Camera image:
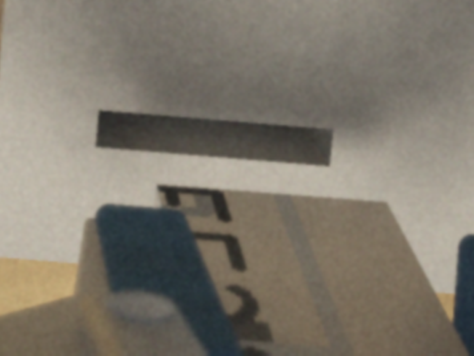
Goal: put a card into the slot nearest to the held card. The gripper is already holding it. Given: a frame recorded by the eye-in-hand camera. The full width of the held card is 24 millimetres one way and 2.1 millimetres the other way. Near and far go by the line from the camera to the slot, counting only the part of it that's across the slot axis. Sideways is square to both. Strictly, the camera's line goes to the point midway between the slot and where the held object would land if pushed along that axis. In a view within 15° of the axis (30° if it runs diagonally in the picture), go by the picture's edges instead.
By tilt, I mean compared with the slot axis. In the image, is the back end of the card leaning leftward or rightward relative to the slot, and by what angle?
Leftward, 3°
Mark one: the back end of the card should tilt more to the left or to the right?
right
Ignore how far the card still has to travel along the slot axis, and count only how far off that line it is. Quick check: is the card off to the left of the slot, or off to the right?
It's off to the right.
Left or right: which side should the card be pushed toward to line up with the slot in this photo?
left
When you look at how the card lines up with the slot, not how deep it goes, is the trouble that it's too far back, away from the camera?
Yes
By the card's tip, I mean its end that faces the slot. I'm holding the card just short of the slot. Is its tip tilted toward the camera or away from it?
Toward the camera.
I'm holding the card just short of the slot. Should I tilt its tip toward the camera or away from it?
Away from the camera.
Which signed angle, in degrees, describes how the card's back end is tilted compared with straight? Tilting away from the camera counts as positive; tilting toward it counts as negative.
+7°
